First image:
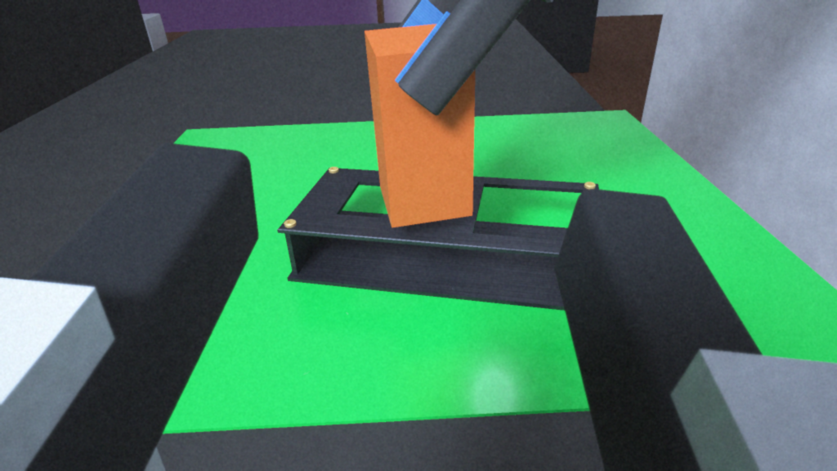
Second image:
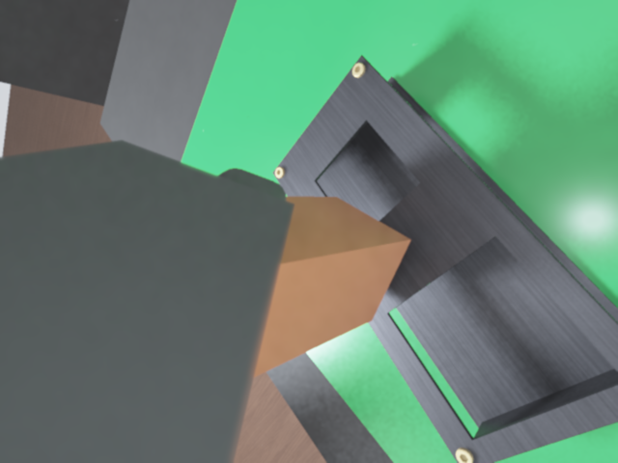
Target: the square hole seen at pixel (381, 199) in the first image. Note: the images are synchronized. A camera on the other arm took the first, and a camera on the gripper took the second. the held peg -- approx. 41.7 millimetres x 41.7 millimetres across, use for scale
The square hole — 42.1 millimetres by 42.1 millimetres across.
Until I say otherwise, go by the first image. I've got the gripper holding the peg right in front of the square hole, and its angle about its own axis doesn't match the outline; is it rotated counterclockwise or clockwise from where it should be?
It's rotated 23° counterclockwise from where it should be.

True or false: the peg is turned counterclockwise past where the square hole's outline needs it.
True

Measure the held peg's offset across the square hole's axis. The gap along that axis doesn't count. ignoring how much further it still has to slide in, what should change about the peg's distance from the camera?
make it farther

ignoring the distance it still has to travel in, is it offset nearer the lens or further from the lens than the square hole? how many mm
nearer the lens, 27.2 mm

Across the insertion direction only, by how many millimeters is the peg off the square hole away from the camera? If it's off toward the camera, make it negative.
-27.2 mm

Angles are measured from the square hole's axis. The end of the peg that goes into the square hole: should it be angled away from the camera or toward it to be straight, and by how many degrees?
Toward the camera, 4°

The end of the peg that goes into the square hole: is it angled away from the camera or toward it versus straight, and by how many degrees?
Away from the camera, 4°

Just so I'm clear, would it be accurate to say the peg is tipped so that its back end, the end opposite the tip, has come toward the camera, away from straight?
Yes

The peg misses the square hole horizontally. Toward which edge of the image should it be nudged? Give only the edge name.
left

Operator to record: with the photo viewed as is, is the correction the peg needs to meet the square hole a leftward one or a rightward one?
Leftward

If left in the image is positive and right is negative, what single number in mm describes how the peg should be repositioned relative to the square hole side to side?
+23.6 mm
